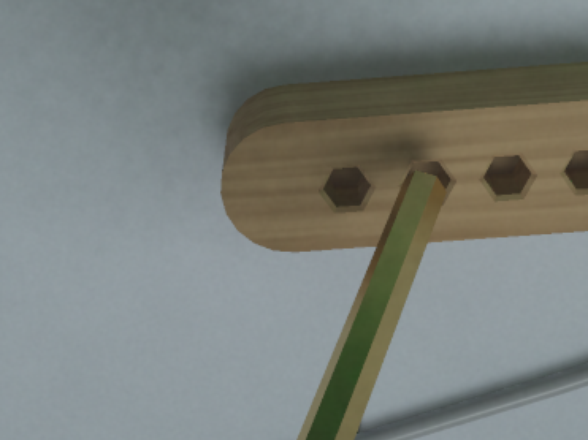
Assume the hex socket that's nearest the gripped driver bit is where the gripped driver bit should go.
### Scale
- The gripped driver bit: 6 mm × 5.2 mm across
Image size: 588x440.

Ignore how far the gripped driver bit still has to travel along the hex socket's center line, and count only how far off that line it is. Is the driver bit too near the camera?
Yes
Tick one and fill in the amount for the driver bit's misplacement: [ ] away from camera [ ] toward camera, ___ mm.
Toward camera, 3.1 mm
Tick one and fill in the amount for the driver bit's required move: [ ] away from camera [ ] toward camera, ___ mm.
Away from camera, 3.1 mm
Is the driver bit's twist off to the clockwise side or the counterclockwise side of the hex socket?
clockwise
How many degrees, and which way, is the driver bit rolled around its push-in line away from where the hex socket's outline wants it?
7° clockwise.
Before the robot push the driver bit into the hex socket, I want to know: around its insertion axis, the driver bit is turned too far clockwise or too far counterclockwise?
Too far clockwise
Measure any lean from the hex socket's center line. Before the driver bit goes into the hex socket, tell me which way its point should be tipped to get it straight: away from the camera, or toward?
Away
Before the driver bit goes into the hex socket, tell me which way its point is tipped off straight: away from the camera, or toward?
Toward
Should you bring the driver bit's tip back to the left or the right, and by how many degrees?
The left, 28°
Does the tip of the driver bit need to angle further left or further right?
Further left
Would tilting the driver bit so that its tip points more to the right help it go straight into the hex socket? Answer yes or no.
no
